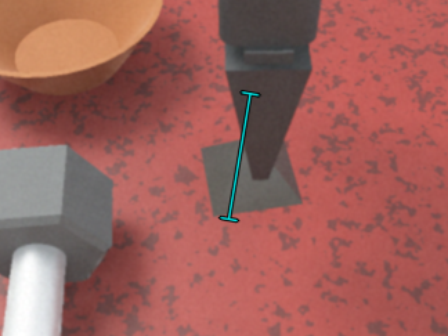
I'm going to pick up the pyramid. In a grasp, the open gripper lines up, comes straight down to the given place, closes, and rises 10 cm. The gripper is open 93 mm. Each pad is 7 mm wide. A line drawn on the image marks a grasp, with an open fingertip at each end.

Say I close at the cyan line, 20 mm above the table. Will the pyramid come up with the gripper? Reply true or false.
false
